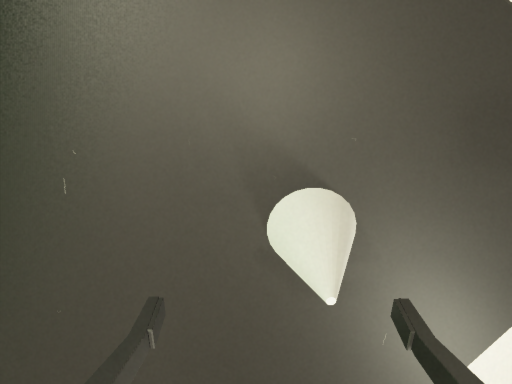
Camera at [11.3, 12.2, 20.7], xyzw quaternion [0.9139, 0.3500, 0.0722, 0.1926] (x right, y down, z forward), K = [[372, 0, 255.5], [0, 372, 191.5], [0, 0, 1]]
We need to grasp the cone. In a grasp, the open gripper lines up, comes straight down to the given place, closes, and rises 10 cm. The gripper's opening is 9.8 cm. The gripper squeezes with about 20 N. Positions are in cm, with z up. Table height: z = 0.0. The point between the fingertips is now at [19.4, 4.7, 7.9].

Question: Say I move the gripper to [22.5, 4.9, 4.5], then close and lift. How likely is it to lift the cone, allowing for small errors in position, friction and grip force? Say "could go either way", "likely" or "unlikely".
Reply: unlikely

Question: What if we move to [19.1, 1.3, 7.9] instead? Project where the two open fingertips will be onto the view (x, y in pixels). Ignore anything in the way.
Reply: [116, 345] and [331, 347]

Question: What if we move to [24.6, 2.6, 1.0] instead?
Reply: [234, 294] and [383, 295]

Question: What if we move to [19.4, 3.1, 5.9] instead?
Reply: [155, 296] and [353, 297]

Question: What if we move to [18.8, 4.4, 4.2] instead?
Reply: [168, 254] and [356, 256]

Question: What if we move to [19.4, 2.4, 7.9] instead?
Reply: [135, 335] and [353, 337]

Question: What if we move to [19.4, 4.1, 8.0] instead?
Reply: [156, 314] and [381, 316]
